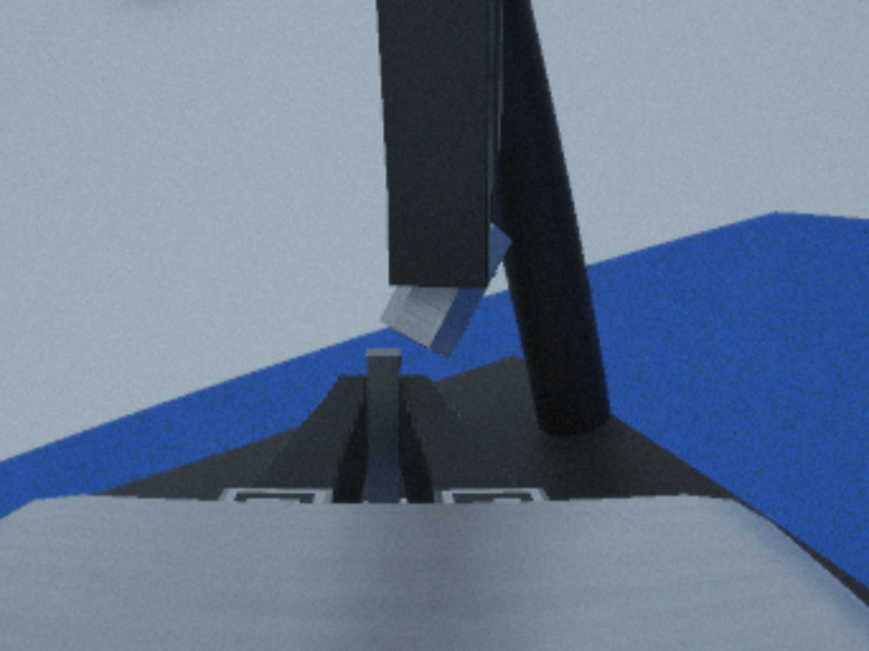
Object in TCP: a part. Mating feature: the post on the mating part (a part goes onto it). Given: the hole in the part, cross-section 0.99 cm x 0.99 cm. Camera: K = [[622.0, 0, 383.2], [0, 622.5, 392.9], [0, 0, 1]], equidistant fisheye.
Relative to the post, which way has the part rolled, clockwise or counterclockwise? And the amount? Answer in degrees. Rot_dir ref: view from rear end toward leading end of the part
Clockwise, 13 degrees
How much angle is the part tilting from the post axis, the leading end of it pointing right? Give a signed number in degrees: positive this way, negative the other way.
-27
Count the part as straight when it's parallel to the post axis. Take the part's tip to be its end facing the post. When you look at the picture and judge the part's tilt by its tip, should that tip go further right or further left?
The tip should go further right.
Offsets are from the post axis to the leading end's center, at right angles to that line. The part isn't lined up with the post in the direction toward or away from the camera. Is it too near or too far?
Too near
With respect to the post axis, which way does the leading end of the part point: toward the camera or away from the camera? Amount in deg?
Toward, 7 degrees
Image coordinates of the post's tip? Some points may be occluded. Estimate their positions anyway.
[383, 351]
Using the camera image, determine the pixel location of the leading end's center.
[414, 339]
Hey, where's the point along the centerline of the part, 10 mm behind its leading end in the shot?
[431, 305]
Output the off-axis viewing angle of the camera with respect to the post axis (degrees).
77 degrees
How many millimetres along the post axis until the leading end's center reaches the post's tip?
5.8 mm
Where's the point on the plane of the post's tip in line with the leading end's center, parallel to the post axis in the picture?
[414, 360]
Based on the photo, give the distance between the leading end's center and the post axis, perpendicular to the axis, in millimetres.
13.2 mm
